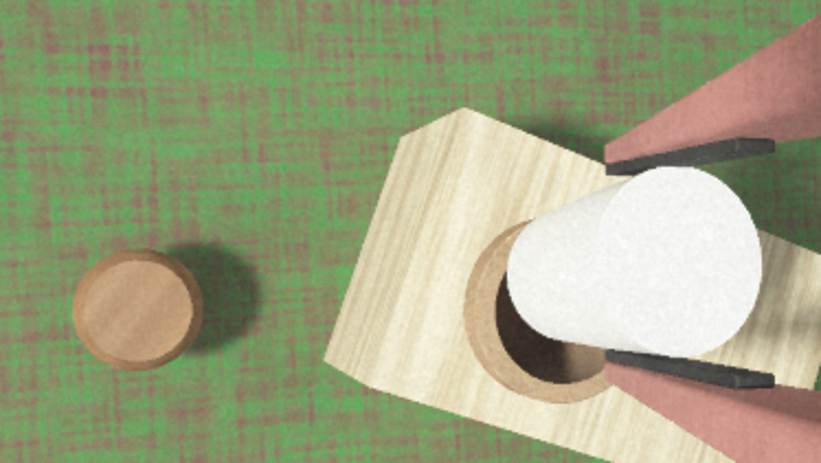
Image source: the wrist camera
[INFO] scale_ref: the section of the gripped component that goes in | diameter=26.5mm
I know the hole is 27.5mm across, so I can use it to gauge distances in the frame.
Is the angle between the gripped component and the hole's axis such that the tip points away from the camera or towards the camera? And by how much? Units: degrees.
Towards, 1 degree
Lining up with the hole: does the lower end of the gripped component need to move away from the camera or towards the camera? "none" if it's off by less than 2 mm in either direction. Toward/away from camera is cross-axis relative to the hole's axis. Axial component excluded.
none
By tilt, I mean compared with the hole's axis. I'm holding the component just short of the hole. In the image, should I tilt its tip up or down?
Up
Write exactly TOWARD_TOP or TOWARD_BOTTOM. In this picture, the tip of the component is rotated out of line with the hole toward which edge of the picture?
TOWARD_BOTTOM
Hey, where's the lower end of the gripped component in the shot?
(568, 275)
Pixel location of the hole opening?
(565, 310)
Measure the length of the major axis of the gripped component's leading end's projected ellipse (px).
131 px
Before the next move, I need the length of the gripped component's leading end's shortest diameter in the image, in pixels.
119 px
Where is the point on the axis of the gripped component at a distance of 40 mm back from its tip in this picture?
(677, 261)
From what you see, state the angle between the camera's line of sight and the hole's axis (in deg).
22 degrees
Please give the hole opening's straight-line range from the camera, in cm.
19.4 cm
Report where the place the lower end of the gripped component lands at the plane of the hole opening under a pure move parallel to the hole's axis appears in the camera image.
(564, 274)
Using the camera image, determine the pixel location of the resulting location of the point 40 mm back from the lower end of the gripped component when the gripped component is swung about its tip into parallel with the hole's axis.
(671, 278)
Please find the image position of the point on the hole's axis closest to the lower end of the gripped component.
(570, 310)
